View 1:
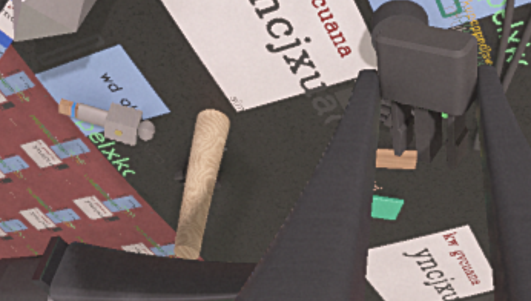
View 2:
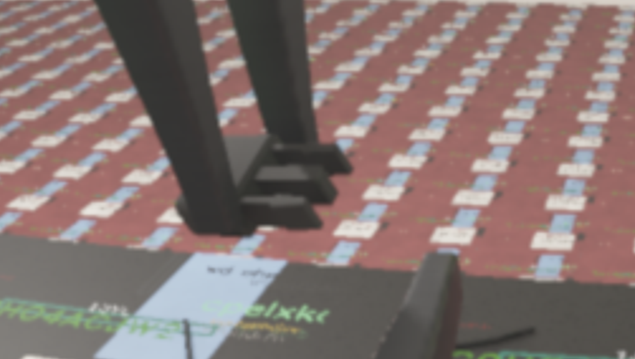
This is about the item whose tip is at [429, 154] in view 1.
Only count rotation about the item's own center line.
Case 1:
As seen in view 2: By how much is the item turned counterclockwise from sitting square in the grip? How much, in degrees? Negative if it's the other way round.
24
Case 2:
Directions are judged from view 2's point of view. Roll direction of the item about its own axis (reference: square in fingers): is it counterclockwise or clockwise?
Counterclockwise
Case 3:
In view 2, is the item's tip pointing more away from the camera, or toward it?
Toward
